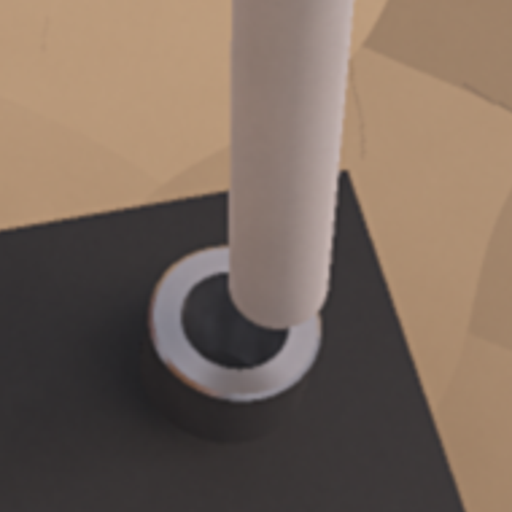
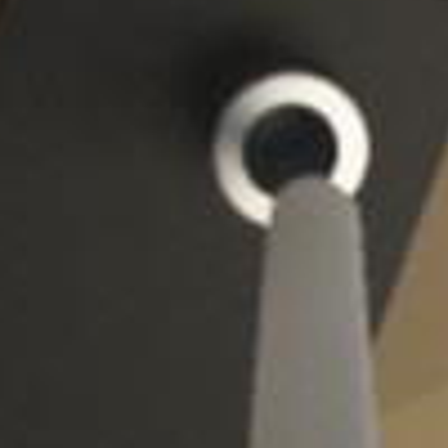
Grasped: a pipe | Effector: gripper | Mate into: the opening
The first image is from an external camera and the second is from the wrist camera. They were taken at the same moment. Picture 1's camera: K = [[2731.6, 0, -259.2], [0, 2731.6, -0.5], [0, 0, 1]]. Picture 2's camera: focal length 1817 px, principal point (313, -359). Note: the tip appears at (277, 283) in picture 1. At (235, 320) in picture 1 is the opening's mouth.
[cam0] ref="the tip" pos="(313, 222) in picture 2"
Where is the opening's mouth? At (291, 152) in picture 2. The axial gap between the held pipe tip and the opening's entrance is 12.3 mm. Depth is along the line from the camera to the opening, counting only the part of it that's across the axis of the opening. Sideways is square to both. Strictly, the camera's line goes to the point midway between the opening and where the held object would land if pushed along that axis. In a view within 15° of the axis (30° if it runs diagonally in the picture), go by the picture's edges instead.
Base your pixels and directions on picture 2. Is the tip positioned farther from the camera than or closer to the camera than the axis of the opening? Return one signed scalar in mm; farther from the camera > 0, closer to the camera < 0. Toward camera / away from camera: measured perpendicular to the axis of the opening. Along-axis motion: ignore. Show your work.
Picture 2: tip at (313, 222), opening at (291, 152)
Picture 1: tip at (277, 283), opening at (235, 320)
Let g be the gap along the axis, d the offset away from picture 2's camera, and s the offset to the right in picture 2
s ≈ -1.0 mm
In picture 2 it looks 6.5 mm out along the axis: 0.29 g + 0.96 d + 0.01 s = 6.5
In picture 1 it looks 4.1 mm out along the axis: 0.46 g - 0.23 d + 0.86 s = 4.1
Solving: g = 12.3 mm, d = 3.1 mm
Answer: 3.1
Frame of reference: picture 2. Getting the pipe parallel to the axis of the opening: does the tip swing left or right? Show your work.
Tip at (313, 222)
30 mm back along its center line: (313, 347)
If it were straight, that would be at (370, 343)
The difference has a component of 53.0 px left
At about 13.25 px/mm, that's 53.0 / 13.25 = 4.0 mm
Its rear end leans asin(4.0 / 30) = 8° that way, so its tip points right
Answer: Left
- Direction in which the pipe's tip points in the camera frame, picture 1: [0.15, 0.47, 0.87]
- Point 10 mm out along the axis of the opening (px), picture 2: (305, 180)
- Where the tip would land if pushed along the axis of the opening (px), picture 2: (295, 183)
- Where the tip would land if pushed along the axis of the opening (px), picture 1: (260, 344)
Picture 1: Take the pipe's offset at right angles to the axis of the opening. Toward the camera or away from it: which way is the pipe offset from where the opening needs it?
Toward
